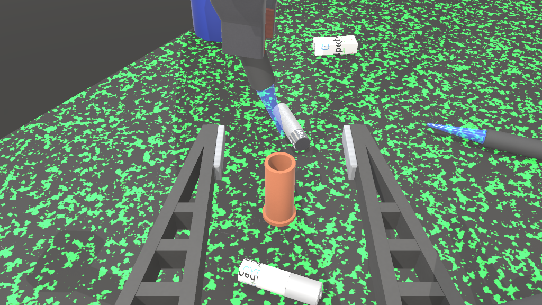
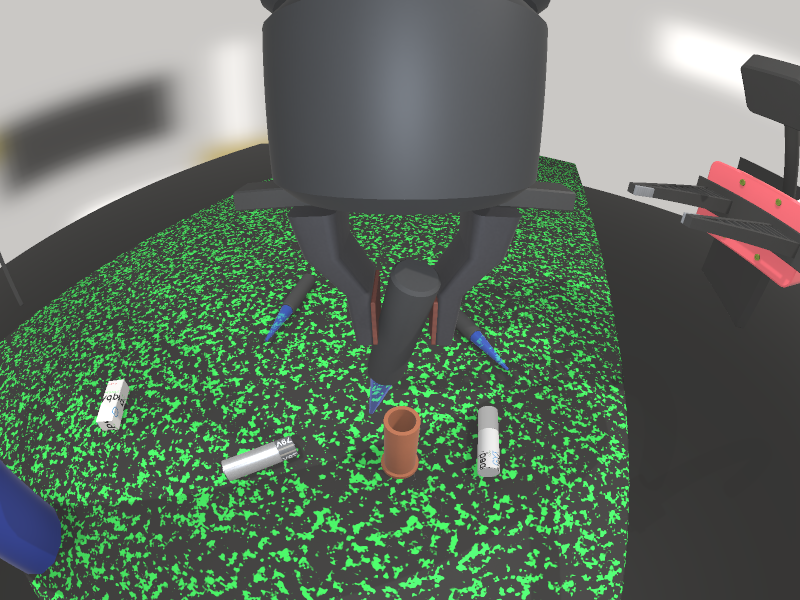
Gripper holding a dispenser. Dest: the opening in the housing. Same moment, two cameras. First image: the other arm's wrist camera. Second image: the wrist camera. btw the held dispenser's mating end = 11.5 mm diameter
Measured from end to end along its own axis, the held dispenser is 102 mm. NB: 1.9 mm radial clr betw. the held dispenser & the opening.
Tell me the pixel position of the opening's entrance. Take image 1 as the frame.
(280, 162)
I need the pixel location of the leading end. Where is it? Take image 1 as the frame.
(282, 135)
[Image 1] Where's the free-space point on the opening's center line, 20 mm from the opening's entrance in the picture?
(280, 138)
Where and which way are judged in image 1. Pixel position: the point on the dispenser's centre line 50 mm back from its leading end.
(261, 77)
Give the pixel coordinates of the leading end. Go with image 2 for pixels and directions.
(371, 412)
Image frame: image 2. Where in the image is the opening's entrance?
(402, 420)
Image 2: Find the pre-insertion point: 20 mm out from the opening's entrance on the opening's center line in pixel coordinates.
(403, 397)
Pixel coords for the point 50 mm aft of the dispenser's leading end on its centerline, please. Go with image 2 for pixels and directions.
(386, 365)
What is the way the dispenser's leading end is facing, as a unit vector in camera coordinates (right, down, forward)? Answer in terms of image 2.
[-0.21, 0.65, 0.73]
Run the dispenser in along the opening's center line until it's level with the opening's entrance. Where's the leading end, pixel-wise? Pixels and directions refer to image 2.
(371, 421)
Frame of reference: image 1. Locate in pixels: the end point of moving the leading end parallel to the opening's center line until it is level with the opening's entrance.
(282, 145)
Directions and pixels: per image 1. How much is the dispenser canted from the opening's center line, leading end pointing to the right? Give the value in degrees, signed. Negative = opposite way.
+15.1
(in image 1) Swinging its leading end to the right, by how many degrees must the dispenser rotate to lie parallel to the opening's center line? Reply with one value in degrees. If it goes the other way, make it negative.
-15.1
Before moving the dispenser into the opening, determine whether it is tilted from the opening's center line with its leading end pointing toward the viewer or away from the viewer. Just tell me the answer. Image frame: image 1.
away
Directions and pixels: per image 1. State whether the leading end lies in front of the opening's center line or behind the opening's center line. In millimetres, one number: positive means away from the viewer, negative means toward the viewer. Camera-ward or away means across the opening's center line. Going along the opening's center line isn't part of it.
+16.3
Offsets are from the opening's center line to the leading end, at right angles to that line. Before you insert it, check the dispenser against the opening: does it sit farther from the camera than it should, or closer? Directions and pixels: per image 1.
Farther
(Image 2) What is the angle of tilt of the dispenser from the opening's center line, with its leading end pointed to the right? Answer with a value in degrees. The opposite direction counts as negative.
-9.2
